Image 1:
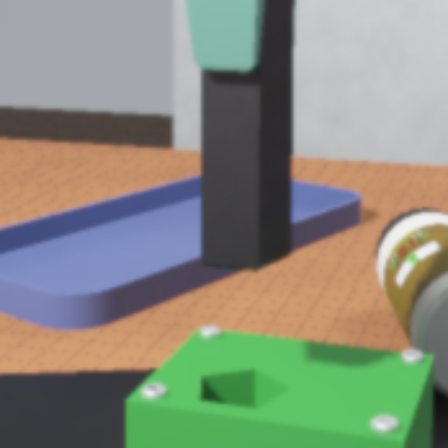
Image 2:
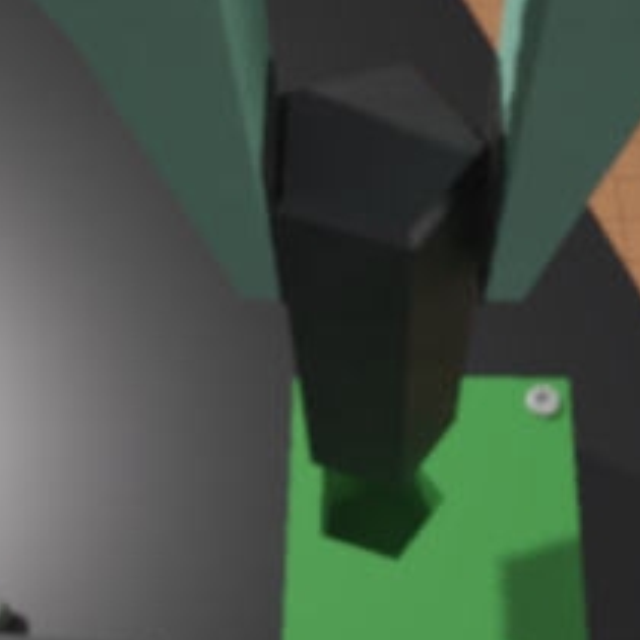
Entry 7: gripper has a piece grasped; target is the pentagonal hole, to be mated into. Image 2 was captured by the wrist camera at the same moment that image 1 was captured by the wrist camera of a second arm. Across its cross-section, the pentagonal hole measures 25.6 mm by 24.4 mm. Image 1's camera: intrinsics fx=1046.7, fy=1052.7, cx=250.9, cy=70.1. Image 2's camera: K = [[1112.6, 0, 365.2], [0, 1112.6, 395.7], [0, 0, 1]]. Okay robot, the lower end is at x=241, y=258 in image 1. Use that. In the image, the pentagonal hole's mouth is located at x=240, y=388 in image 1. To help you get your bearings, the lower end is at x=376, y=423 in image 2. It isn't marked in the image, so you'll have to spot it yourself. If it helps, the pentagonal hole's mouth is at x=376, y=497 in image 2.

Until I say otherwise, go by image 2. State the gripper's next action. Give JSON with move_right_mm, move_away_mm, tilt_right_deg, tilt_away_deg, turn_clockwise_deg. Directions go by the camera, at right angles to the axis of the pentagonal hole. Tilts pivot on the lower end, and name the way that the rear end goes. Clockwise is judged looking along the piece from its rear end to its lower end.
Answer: {"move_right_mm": -0.1, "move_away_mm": 0.0, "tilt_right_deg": 0, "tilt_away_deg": 0, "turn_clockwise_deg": 0}
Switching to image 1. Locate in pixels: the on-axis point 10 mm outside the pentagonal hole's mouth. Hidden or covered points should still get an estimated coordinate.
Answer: x=241, y=352
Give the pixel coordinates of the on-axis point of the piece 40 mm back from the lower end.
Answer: x=242, y=109
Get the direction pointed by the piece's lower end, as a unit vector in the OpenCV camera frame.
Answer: [-0.01, 0.99, 0.12]
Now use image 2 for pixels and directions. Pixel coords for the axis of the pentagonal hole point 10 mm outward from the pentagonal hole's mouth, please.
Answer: x=376, y=479
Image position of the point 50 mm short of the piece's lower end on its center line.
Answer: x=375, y=261
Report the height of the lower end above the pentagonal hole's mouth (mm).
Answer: 35.9 mm
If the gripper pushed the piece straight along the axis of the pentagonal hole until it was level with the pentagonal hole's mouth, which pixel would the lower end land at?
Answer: x=376, y=497
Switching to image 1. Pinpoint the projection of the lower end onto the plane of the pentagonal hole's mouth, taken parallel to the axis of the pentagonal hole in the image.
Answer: x=241, y=387
